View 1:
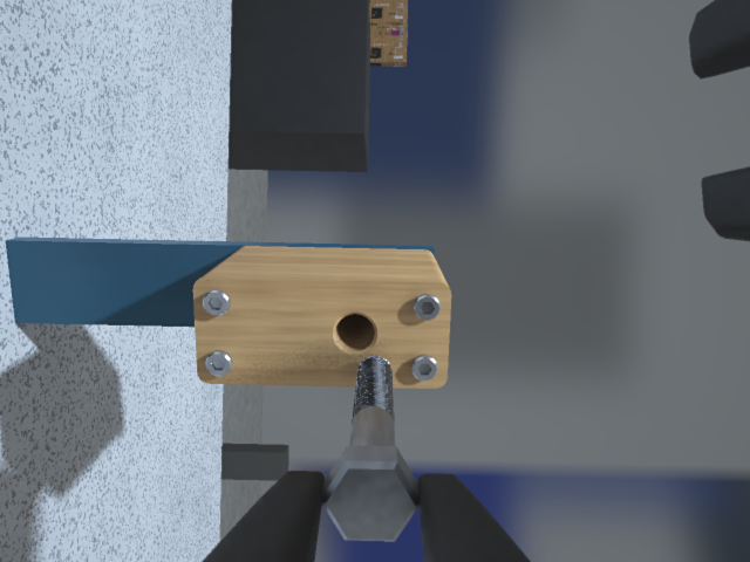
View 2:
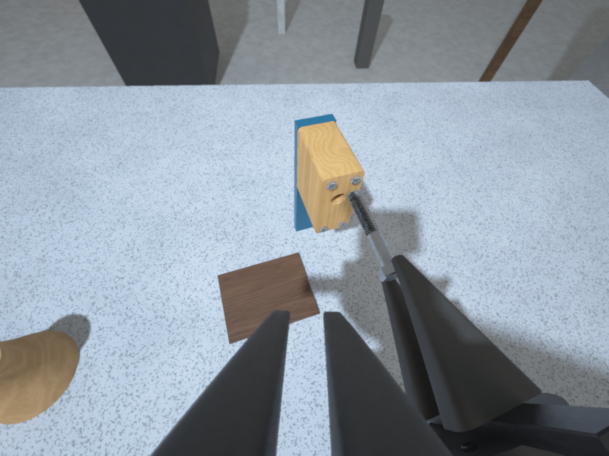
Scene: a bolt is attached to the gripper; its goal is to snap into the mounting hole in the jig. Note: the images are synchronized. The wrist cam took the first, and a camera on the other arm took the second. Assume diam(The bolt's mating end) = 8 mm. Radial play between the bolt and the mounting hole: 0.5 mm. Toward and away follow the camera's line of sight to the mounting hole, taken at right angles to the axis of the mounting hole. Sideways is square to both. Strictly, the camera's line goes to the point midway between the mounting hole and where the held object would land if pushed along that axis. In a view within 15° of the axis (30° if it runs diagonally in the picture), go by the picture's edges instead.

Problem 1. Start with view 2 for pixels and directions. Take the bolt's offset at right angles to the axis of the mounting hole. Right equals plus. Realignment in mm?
-9.5 mm
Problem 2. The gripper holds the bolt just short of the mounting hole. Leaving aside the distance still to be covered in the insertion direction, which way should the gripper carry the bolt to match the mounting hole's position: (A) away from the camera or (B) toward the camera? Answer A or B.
A
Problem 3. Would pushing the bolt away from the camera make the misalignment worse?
No
